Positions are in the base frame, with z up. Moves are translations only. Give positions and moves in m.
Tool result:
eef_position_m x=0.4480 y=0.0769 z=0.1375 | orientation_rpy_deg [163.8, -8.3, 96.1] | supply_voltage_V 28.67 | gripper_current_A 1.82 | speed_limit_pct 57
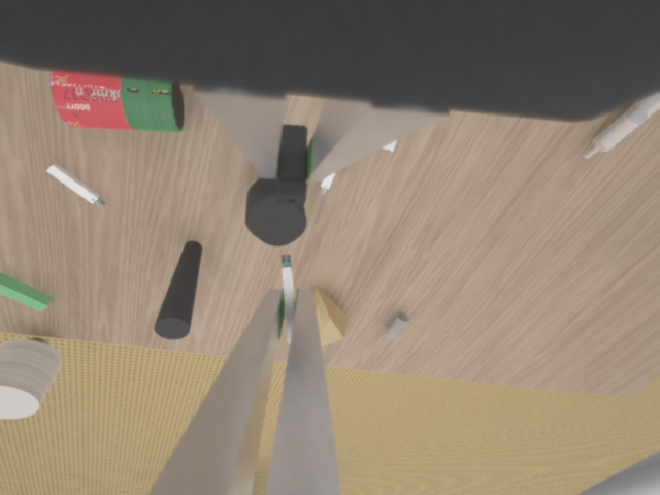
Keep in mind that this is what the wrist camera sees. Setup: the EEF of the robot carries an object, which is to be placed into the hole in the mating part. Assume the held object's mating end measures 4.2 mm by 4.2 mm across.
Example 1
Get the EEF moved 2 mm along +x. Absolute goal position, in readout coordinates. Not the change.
x=0.4500 y=0.0769 z=0.1375
